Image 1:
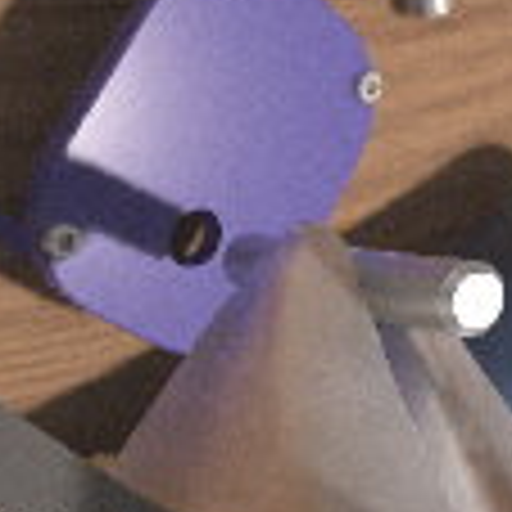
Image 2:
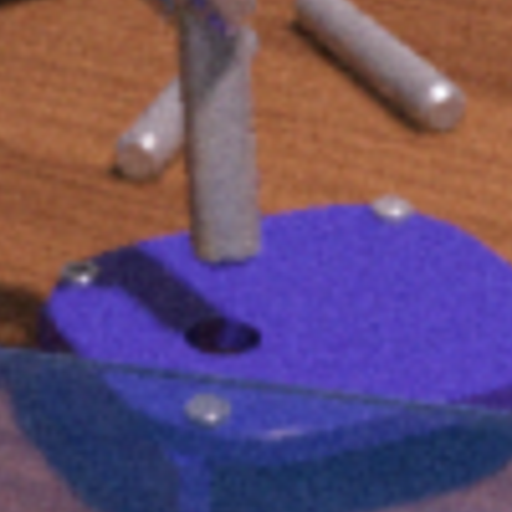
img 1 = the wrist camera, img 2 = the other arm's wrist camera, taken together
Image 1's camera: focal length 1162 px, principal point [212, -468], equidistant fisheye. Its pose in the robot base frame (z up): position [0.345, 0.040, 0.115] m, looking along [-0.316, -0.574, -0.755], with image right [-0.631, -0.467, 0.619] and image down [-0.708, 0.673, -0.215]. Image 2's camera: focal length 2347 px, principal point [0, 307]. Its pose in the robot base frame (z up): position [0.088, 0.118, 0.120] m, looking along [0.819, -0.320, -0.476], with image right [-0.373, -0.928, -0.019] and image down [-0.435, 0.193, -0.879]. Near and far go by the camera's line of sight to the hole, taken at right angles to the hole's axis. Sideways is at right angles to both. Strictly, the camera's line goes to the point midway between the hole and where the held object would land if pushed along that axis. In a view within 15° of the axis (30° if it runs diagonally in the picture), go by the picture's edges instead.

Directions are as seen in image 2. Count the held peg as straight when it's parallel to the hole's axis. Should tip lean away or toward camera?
away

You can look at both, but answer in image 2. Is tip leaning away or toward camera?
toward

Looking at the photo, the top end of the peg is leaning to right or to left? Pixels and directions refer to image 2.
left

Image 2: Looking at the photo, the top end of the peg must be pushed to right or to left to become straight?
right

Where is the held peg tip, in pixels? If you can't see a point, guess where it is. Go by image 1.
[246, 260]

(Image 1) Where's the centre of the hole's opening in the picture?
[195, 238]

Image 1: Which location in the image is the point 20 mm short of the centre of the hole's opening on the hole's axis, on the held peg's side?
[322, 286]

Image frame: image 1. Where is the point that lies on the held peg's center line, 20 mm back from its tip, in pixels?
[347, 280]

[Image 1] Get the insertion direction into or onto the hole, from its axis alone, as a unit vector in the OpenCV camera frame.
[-0.62, 0.21, 0.76]

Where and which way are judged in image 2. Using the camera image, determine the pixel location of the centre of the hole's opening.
[223, 337]

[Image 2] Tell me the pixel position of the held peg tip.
[227, 263]

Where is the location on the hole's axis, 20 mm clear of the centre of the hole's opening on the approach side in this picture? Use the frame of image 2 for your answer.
[229, 139]

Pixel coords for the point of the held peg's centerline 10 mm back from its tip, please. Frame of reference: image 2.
[220, 153]

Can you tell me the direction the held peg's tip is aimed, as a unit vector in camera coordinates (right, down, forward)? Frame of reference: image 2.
[0.09, 0.98, 0.20]

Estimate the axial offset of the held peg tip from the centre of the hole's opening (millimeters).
8 mm

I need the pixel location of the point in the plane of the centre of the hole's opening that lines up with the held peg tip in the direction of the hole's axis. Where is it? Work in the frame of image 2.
[225, 340]

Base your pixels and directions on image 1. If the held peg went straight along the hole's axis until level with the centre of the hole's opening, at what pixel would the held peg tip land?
[199, 242]
